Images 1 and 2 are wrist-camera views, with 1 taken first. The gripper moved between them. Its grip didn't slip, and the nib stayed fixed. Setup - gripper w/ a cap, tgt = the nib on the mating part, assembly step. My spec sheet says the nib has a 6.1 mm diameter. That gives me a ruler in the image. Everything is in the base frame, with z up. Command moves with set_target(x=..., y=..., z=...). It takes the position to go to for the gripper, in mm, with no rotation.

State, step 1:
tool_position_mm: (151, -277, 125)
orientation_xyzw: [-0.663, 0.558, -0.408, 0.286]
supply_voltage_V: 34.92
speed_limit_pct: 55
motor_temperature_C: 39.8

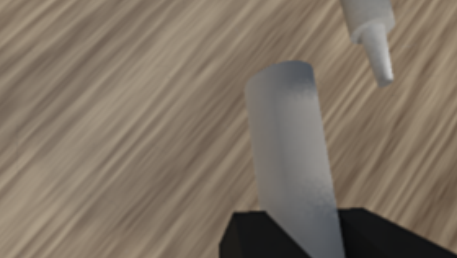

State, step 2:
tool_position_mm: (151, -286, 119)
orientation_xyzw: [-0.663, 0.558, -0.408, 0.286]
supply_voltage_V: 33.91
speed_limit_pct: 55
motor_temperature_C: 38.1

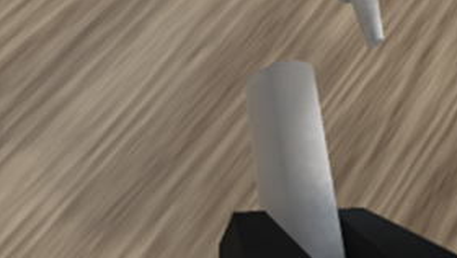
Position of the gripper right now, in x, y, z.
(151, -286, 119)
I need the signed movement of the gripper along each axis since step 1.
(0, -9, -6)
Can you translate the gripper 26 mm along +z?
set_target(x=151, y=-286, z=145)
